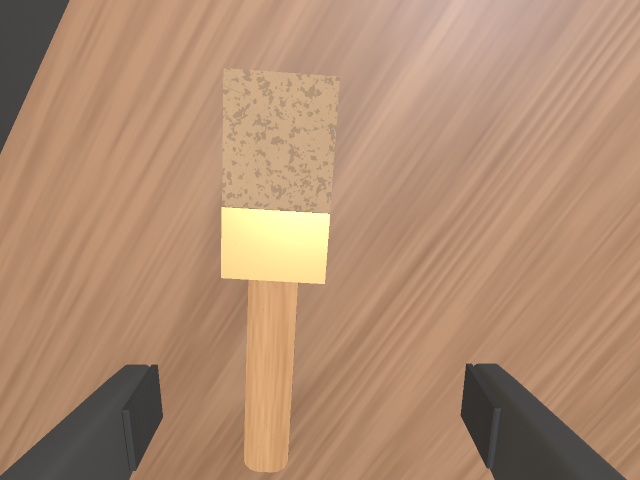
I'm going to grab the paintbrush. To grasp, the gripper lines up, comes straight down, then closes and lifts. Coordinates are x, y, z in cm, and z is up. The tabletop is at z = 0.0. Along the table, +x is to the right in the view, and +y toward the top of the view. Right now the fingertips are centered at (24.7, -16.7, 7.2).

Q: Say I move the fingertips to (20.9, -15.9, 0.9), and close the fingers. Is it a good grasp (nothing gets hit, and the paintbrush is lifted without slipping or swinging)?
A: No.

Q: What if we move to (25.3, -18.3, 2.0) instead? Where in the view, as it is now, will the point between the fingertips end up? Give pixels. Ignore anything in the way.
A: (329, 344)

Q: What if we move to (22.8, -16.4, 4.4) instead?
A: (248, 327)

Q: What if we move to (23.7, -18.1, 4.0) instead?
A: (281, 371)
